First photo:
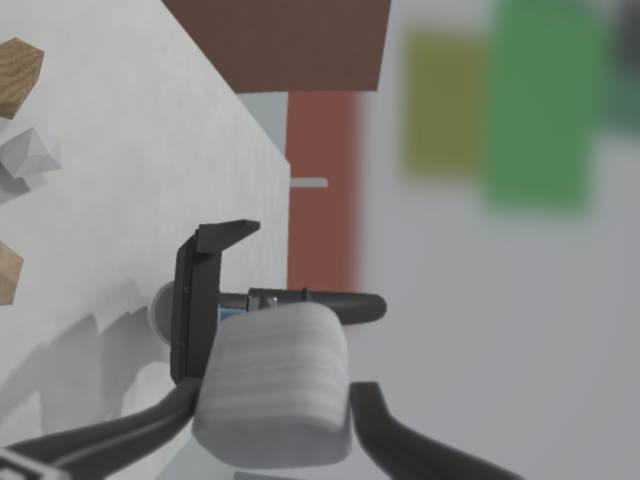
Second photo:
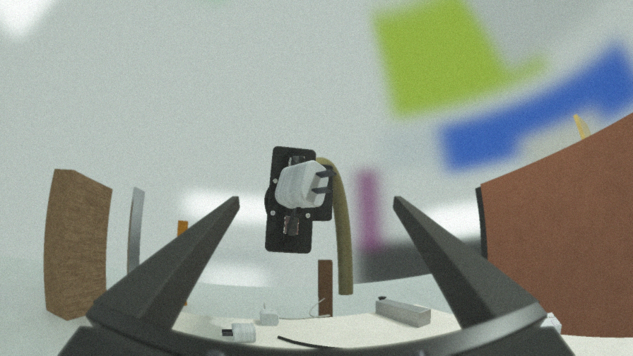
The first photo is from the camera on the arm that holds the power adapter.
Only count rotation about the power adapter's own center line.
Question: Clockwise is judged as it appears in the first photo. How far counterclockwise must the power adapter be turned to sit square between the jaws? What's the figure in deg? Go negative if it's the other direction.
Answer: -14
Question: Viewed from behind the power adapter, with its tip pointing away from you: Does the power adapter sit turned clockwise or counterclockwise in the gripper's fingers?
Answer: Counterclockwise
